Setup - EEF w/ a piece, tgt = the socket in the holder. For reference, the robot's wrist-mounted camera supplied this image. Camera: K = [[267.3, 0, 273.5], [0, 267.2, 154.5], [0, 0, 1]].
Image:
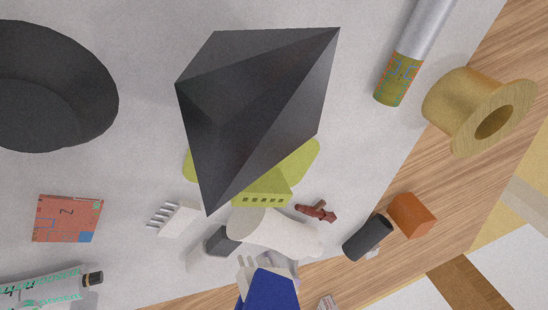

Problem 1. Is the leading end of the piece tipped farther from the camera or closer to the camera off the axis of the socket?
Farther

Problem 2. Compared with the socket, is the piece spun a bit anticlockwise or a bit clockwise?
clockwise

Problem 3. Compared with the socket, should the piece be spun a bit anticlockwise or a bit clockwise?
anticlockwise

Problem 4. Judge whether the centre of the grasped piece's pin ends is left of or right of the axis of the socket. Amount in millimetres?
12.3 mm left

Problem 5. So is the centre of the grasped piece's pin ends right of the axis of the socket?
No

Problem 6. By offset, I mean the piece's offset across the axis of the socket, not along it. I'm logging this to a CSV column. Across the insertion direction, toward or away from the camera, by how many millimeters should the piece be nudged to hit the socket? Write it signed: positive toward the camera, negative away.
12.5

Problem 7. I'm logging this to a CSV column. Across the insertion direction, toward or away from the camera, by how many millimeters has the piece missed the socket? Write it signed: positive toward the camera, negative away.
-12.5

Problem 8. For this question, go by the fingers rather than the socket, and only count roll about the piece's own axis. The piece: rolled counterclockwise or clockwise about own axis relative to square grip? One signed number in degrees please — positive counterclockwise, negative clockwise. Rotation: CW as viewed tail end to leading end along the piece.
-6.4

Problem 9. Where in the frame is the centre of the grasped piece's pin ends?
(257, 257)

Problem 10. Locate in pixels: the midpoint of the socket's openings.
(263, 200)

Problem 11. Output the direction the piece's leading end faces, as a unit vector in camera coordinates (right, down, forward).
[-0.37, -0.54, 0.76]

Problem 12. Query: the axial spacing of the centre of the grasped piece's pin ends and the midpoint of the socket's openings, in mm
20.5

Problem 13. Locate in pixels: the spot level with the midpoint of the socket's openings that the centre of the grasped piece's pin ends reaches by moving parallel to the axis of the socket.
(246, 222)

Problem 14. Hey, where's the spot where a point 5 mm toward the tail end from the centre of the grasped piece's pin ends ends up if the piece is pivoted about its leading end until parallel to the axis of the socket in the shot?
(260, 267)
